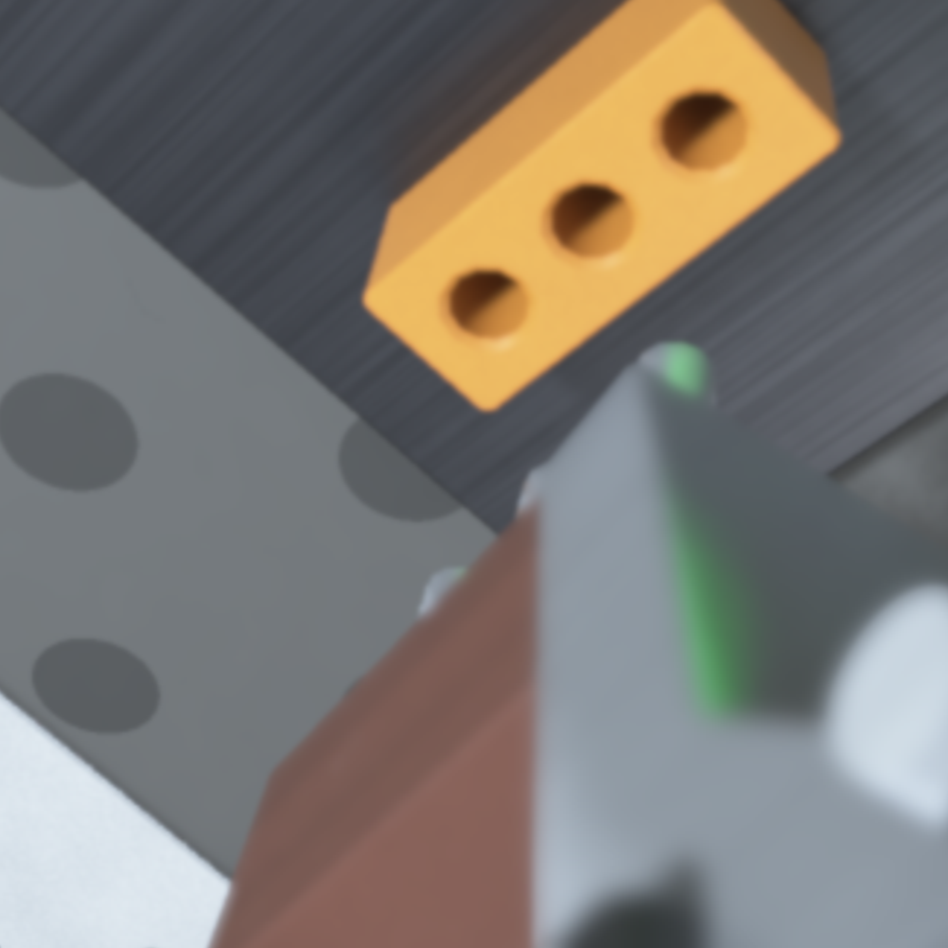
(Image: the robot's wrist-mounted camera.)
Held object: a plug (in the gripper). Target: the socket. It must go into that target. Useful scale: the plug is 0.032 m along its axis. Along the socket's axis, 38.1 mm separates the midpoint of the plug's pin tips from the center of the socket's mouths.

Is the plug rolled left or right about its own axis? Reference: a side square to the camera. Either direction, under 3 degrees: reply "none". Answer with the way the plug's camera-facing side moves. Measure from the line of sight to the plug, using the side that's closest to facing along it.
Right
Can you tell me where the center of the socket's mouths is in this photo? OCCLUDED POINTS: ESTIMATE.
[592, 225]
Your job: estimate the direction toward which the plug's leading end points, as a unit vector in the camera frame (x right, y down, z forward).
[0.17, -0.60, 0.78]
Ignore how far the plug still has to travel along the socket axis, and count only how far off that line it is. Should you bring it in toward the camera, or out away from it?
Out away from it
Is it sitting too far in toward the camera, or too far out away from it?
Too far in toward the camera
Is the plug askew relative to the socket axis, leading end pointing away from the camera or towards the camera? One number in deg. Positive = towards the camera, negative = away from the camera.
4.0
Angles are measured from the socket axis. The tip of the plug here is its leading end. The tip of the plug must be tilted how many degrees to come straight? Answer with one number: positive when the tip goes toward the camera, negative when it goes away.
-4.0°
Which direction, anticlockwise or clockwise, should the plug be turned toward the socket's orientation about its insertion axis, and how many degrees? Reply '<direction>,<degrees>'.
clockwise,12.0
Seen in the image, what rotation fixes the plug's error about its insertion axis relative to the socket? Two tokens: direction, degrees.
clockwise 12.0
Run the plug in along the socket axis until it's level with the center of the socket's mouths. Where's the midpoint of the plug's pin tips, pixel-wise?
[588, 211]
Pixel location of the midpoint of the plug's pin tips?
[562, 492]
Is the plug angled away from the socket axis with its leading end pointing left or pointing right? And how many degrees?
5.0 degrees right
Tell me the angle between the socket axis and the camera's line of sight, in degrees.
28.2
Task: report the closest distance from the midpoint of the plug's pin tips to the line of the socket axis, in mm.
1.4
